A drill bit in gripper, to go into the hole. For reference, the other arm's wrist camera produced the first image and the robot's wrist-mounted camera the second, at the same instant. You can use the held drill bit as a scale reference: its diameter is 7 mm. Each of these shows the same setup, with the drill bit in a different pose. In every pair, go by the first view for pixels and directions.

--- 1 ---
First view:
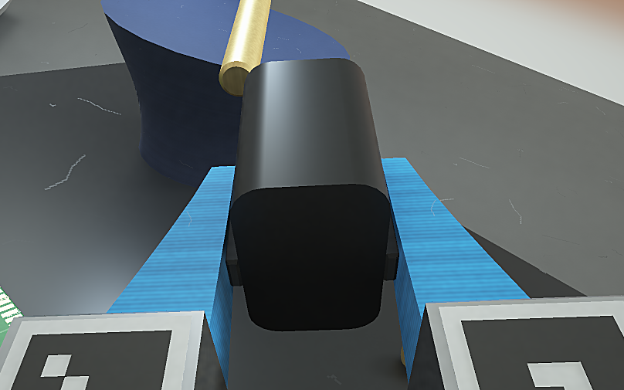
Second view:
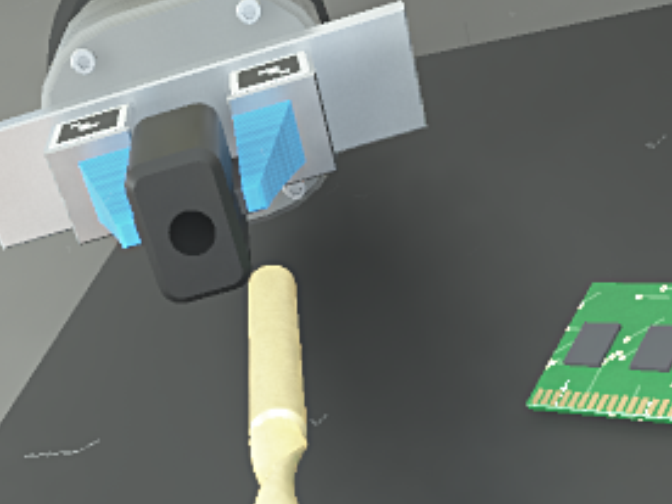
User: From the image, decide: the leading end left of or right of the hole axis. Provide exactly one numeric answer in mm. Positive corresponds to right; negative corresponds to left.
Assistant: -11
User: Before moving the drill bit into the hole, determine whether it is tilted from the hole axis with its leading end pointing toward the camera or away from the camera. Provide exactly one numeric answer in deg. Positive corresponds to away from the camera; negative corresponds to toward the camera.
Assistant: -2

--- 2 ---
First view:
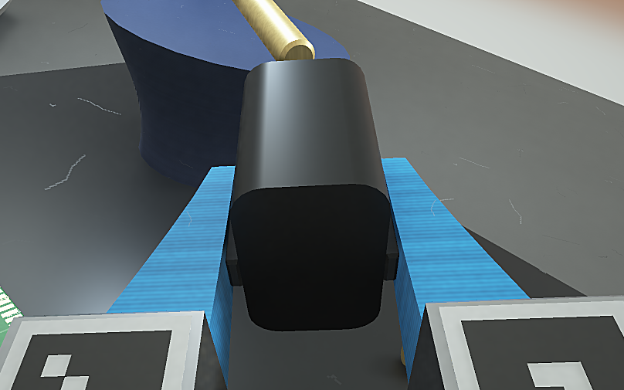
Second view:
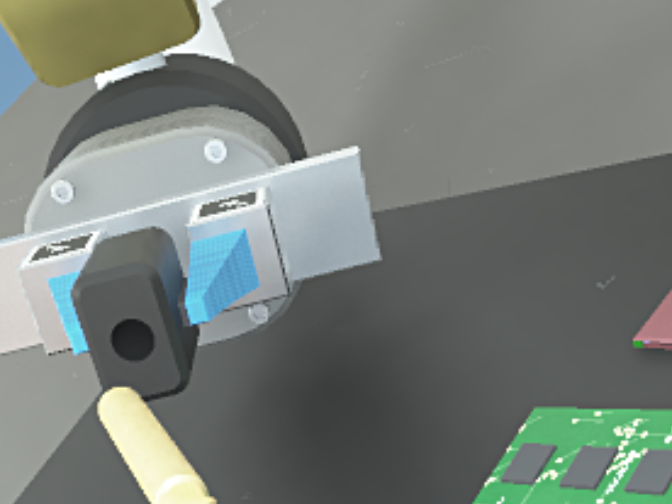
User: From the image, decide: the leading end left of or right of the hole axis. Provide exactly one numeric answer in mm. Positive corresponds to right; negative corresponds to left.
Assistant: 0
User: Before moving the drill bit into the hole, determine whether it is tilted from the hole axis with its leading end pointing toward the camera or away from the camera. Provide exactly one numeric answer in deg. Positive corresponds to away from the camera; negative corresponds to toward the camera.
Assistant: -1

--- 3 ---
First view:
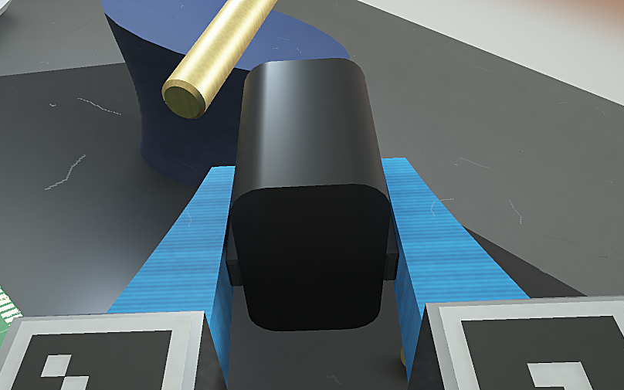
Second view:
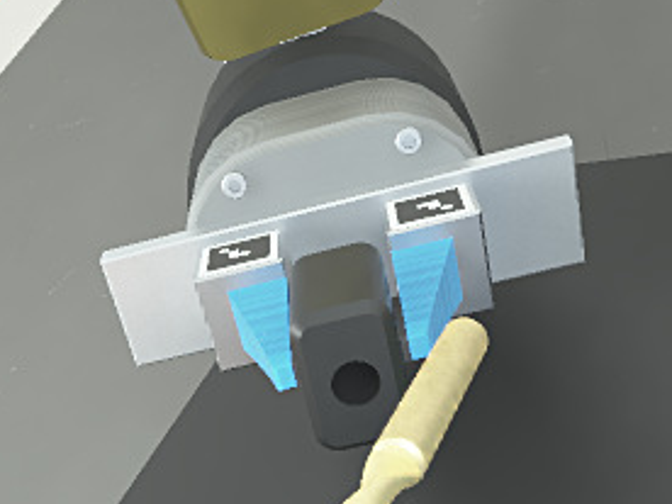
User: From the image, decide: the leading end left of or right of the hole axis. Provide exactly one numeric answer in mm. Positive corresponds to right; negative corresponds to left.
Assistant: -18
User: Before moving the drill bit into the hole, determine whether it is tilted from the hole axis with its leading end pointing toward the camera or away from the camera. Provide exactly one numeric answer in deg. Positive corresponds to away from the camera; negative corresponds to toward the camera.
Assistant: 9

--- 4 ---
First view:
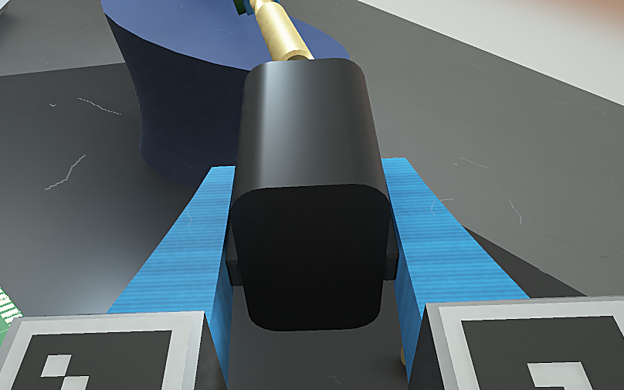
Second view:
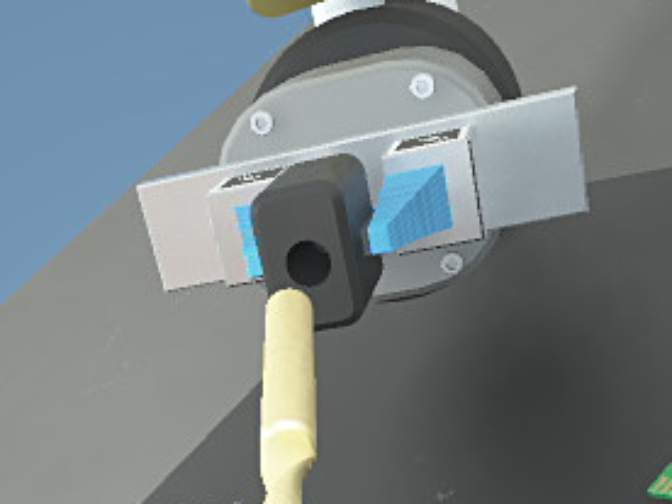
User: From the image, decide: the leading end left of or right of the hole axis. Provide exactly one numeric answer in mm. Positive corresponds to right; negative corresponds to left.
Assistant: -1
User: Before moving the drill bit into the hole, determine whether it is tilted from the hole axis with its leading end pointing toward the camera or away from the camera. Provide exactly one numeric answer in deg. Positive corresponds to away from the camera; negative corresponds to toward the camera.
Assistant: -10

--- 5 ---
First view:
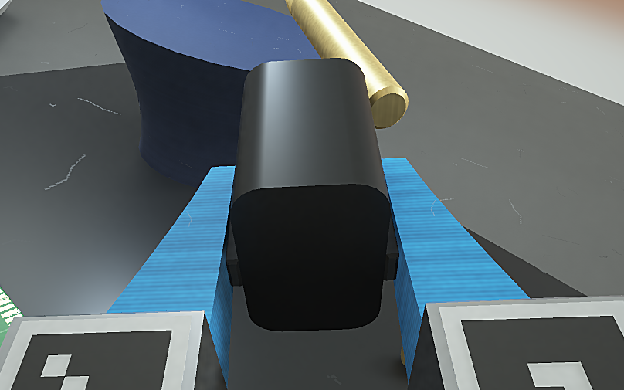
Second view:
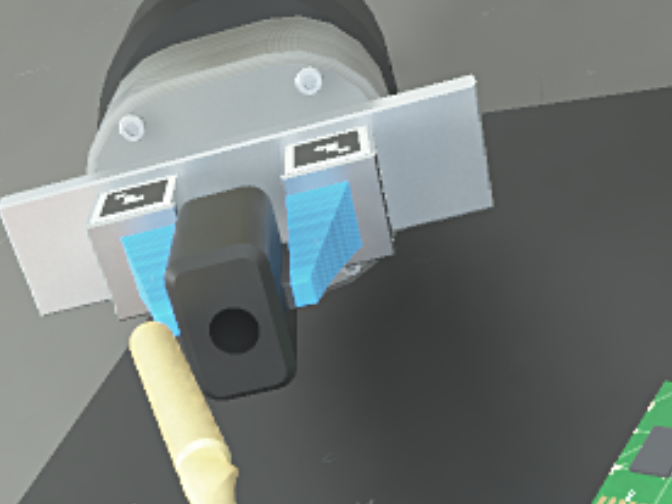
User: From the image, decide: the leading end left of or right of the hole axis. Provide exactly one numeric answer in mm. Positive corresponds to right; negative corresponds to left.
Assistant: 13
